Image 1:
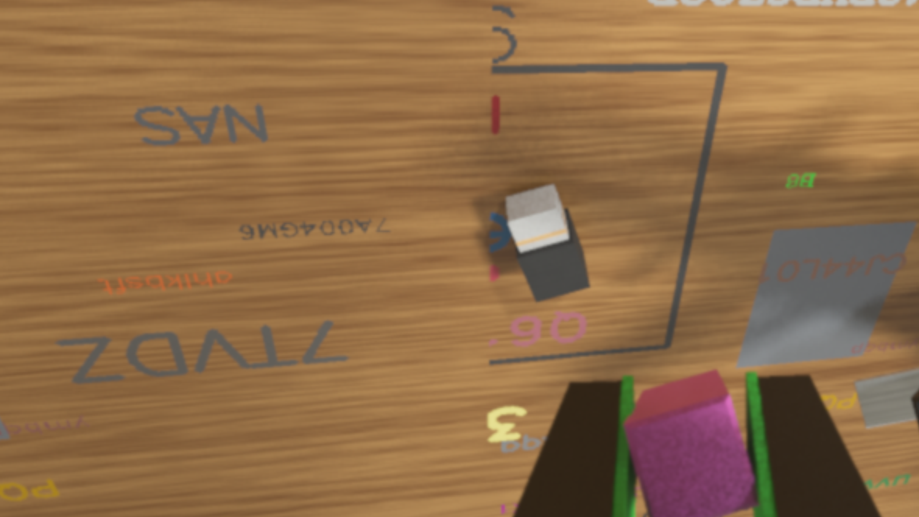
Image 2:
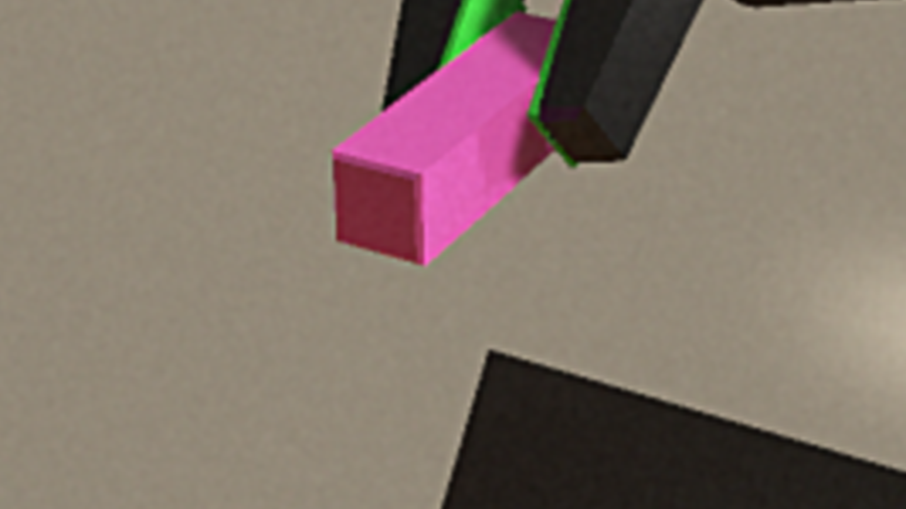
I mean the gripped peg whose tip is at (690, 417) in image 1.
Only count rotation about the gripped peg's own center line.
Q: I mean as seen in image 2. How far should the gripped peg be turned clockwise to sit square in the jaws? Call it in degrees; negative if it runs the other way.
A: -14

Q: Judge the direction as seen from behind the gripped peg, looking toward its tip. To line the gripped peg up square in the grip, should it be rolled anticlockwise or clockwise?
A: clockwise

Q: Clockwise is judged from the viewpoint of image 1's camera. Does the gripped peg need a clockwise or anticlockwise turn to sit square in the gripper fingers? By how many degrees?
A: clockwise, 14°

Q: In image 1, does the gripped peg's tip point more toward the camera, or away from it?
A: away

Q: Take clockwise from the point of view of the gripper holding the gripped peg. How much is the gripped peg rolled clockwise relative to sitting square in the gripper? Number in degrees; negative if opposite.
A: -14
